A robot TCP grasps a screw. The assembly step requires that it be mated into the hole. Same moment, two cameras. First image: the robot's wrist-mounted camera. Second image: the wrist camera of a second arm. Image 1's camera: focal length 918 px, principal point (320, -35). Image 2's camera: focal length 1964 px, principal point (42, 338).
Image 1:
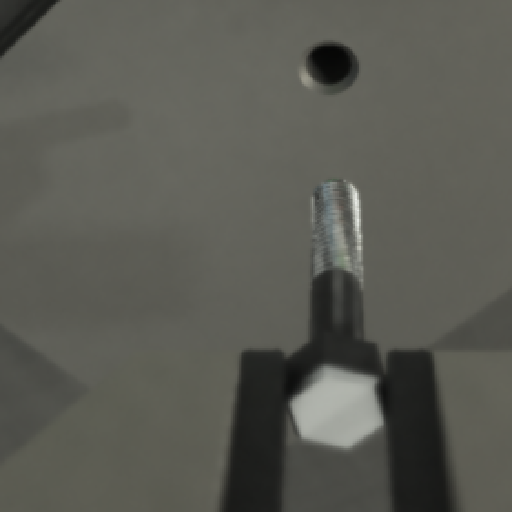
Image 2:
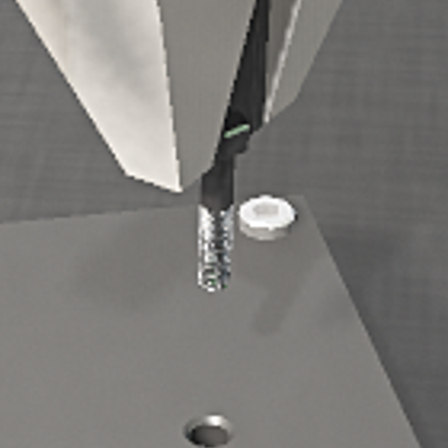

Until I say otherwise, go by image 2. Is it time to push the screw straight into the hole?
Yes. It's lined up and straight, so slide it straight in.
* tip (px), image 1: (335, 196)
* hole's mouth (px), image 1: (328, 68)
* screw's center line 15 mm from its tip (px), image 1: (336, 380)
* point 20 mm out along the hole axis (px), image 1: (330, 221)
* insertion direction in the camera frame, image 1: [0.00, -0.37, 0.93]
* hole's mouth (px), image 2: (209, 431)
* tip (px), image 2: (213, 282)
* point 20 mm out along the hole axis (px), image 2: (214, 259)
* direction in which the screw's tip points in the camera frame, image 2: [0.02, 0.81, 0.58]
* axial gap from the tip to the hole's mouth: 0.0177 m
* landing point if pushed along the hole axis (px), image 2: (209, 433)
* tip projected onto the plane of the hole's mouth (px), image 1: (332, 66)

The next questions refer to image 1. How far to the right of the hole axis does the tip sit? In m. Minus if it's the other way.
0.0003

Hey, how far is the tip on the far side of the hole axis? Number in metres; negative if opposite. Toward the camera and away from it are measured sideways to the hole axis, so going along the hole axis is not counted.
-0.0002
